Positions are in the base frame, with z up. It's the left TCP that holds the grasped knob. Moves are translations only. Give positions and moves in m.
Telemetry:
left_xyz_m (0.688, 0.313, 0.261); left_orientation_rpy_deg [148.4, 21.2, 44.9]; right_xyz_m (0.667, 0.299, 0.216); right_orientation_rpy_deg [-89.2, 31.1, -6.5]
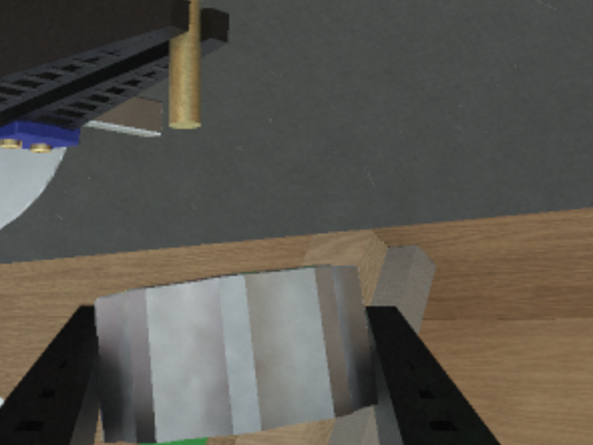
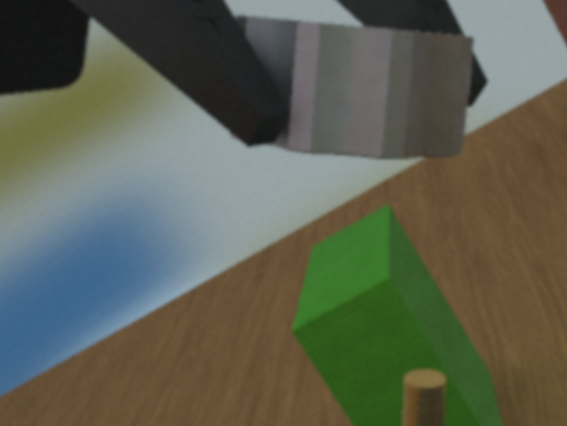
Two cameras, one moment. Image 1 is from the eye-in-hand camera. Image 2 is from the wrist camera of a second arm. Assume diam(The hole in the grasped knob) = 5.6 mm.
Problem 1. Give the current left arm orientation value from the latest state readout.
[148.4, 21.2, 44.9]

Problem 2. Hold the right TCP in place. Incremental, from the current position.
(0.000, 0.000, 0.000)
